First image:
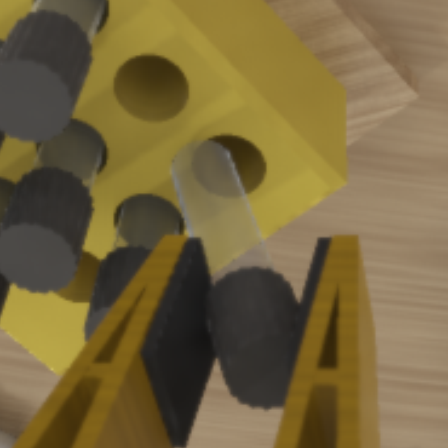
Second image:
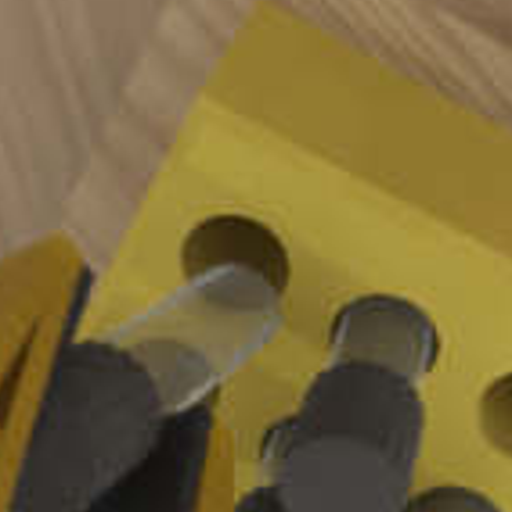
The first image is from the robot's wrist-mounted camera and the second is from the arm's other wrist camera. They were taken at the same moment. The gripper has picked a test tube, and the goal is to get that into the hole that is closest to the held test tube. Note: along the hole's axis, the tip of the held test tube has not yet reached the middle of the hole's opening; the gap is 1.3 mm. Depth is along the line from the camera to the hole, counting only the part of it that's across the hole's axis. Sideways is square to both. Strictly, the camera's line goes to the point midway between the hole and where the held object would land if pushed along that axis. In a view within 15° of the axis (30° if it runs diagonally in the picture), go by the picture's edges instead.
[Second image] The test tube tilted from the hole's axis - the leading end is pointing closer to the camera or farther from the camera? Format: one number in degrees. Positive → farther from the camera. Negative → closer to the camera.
10
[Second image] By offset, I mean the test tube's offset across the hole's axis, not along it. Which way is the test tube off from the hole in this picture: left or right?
right
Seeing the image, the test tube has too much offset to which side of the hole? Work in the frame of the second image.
The right
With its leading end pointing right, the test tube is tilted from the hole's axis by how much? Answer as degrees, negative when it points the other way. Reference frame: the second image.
12
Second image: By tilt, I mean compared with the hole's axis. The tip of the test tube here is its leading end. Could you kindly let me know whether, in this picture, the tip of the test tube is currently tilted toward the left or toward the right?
The tip is tilted toward the right.
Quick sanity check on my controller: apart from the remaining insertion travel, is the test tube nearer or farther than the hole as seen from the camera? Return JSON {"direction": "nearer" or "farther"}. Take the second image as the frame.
{"direction": "farther"}
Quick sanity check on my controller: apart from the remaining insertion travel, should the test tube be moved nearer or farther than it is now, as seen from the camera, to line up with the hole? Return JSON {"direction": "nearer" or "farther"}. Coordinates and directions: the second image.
{"direction": "nearer"}
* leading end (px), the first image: (200, 164)
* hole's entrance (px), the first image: (229, 166)
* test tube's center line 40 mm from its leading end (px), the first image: (257, 328)
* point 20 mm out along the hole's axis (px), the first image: (217, 246)
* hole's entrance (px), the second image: (234, 263)
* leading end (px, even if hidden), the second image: (239, 306)
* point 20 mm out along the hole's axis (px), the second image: (188, 362)
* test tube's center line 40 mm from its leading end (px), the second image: (73, 423)
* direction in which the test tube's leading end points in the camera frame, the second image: [0.21, -0.05, 0.98]
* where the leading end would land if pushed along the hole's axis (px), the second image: (241, 300)
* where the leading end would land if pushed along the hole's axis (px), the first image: (201, 159)
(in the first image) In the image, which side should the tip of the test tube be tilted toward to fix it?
Right
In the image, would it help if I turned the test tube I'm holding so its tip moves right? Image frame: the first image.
Yes
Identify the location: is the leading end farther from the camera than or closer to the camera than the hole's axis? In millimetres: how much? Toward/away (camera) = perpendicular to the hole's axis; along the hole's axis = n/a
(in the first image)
0 mm
